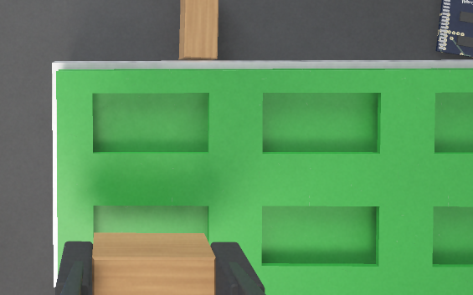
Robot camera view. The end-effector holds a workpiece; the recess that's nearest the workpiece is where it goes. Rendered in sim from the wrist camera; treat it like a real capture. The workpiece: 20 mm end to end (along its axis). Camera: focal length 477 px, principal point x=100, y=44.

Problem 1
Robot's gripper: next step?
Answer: It's lined up and straight, so guide it straight in.
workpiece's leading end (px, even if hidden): x=148, y=255
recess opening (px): x=150, y=235
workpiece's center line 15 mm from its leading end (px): x=152, y=276

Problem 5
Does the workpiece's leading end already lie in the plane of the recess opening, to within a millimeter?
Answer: no
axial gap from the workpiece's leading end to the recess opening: 21.7 mm
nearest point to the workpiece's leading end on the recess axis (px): x=155, y=260
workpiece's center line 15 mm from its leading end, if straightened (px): x=152, y=276
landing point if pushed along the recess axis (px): x=144, y=231
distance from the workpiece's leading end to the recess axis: 3.1 mm
